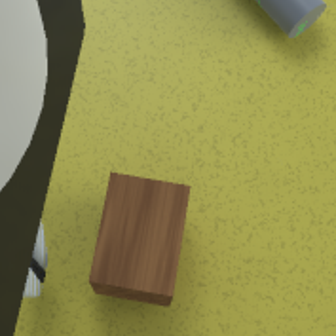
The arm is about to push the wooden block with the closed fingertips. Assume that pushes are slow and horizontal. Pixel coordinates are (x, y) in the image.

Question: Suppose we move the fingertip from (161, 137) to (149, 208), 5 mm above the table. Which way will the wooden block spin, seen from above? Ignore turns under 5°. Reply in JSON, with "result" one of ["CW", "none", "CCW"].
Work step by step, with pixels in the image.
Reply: In the image, it goes mostly down.
The center of mass is at (141, 241). Projected to the push's height, it's at (141, 247).
The push's line passes through the center of mass.
Pushing down, through the center of mass, slides it with almost no turn.
Answer: {"result": "none"}
